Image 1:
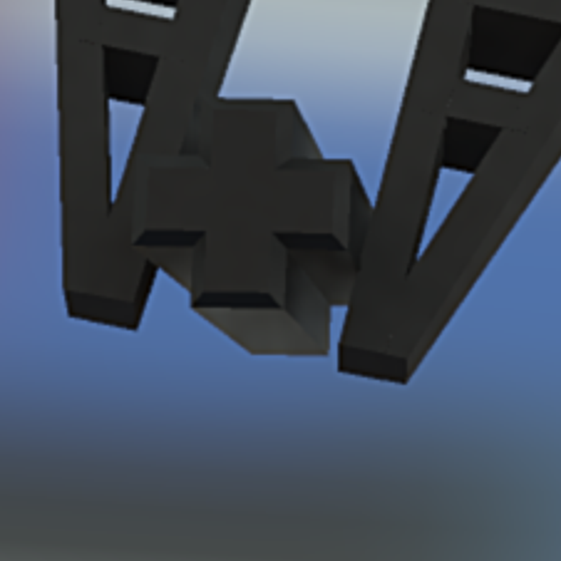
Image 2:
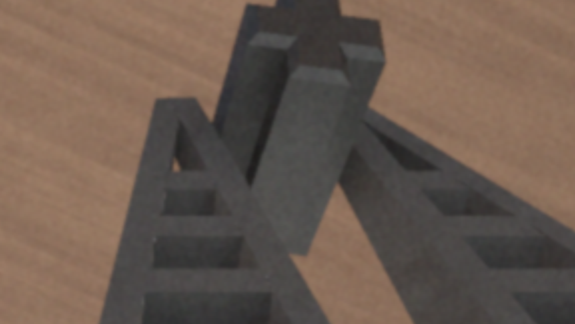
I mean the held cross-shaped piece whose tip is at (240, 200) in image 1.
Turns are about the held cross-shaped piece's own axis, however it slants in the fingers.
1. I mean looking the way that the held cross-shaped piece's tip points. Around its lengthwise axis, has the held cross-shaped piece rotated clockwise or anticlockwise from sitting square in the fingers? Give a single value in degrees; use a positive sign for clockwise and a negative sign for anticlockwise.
10
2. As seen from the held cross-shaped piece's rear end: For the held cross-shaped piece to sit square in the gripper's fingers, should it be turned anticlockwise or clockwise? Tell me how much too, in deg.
anticlockwise, 10°
